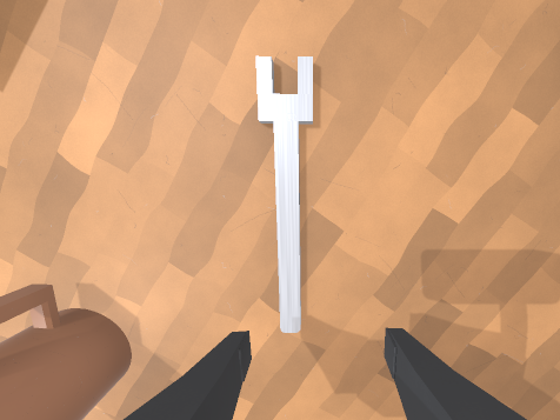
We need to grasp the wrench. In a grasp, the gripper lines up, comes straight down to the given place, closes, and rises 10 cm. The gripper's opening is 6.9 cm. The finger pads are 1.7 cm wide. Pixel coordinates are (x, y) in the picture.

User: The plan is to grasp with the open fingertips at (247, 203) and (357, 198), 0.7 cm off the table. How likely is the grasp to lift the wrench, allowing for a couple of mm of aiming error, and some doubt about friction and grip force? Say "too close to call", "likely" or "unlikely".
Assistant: too close to call
